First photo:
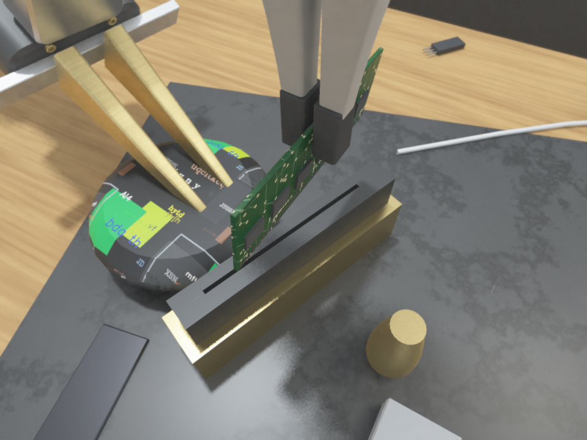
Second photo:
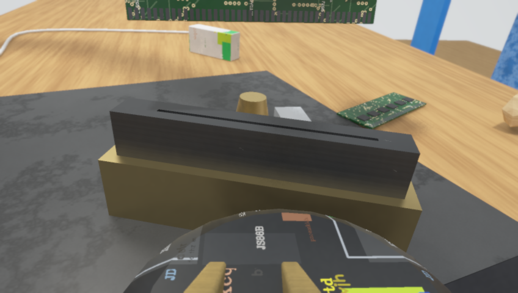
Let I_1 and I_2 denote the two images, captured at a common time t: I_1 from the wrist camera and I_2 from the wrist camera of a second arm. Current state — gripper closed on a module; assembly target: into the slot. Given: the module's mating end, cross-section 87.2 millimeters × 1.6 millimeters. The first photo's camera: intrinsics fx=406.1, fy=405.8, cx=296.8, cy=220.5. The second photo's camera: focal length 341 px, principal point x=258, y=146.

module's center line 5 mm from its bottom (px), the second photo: x=256, y=6
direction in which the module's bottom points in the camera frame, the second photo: [-0.02, 0.92, 0.40]
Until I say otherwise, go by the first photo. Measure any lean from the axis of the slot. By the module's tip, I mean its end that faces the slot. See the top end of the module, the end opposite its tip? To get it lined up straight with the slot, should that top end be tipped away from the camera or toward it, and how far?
Away from the camera, 2 degrees.
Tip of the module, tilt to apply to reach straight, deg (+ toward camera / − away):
2°
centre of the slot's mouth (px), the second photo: x=263, y=124
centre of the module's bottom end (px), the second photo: x=256, y=22
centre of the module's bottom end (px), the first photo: x=306, y=181
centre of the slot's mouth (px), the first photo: x=287, y=234
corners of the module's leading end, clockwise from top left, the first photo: x=356, y=117, x=359, y=119, x=241, y=266, x=237, y=264
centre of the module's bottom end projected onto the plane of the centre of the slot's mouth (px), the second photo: x=251, y=117
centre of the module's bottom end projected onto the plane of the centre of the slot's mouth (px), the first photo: x=305, y=234
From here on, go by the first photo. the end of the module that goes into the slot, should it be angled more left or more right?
right
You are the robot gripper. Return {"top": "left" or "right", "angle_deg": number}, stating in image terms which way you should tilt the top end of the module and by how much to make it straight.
{"top": "left", "angle_deg": 6}
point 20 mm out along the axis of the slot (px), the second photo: x=267, y=74
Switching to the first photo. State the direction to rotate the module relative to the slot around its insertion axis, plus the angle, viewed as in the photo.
clockwise, 18°
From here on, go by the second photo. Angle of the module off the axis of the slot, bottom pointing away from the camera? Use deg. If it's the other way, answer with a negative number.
-6
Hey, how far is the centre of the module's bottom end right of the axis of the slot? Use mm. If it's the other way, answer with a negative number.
-5.1
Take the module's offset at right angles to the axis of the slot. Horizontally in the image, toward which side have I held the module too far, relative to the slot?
The left.
